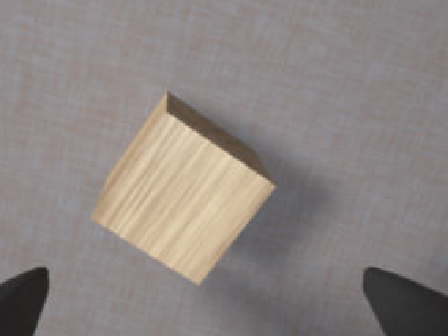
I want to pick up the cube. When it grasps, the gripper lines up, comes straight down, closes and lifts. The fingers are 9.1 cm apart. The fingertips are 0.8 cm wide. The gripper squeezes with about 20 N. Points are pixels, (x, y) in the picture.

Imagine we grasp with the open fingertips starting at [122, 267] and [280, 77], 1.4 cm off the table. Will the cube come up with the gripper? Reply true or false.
true
